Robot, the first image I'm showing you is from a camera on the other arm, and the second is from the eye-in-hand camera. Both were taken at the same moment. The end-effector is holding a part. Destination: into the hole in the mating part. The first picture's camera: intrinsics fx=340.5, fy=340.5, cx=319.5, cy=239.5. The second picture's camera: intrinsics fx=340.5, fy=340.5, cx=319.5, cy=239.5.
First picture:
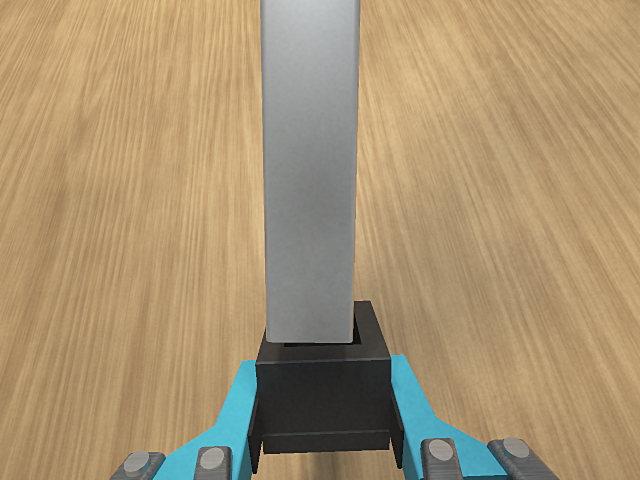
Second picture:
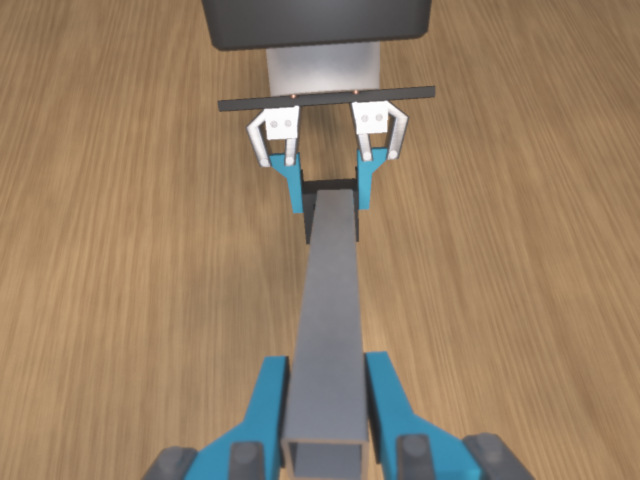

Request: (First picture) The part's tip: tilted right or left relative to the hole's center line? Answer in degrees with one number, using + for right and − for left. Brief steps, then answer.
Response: Tip at [310, 324]
50 mm back along its center line: [311, 120]
If it were straight, that would be at [301, 117]
The difference has a component of 9.4 px right
At about 4.44 px/mm, that's 9.4 / 4.44 = 2.1 mm
Its back end leans asin(2.1 / 50) = 2° that way, so its tip points left
Answer: -2
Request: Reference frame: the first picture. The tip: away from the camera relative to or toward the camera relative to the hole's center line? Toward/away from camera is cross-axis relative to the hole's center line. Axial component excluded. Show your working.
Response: The first picture: tip at [310, 324], hole at [322, 326]
The second picture: tip at [335, 205], hole at [331, 219]
Let g be the gap along the axis, d the offset away from the first picture's camera, and s the offset to the right in the first picture
s ≈ -3.0 mm
In the first picture it looks 0.4 mm out along the axis: 0.87 g + 0.48 d + 0.01 s = 0.4
In the second picture it looks -7.5 mm out along the axis: 0.39 g + 0.92 d + 0.04 s = -7.5
Solving: g = 6.4 mm, d = -10.7 mm
Answer: toward
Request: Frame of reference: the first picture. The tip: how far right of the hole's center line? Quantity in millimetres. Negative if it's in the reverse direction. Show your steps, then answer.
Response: Tip at [310, 324], hole at [322, 326]
Gap along the axis ≈ 6.5 mm
Pushed straight in, it lands at [311, 347]
Its miss has a component of 11.0 px left
Scale that way ≈ 3.63 px/mm
Offset = 11.0 / 3.63 = 3.0 mm
Answer: -3.0
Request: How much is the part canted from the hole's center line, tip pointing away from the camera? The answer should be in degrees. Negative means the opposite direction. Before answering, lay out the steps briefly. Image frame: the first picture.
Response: If it were straight, the part would be seen about 61° from end-on
It's seen about 67° from end-on
Its back end leans 67 - 61 = 6° away from the camera, so its tip points toward the camera
Answer: -6
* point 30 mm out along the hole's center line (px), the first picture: [318, 225]
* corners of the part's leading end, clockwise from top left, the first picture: [277, 310], [347, 311], [353, 343], [265, 342]
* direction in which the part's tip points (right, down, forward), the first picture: [-0.01, 0.99, 0.15]
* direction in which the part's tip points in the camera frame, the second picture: [0.05, -0.53, 0.84]
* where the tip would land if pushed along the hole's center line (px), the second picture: [335, 202]
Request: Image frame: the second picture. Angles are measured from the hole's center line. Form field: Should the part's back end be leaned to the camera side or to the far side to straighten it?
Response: The back end should be leaned 6° to the camera side.
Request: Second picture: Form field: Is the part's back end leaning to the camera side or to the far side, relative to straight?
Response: The back end leans 6° to the far side.
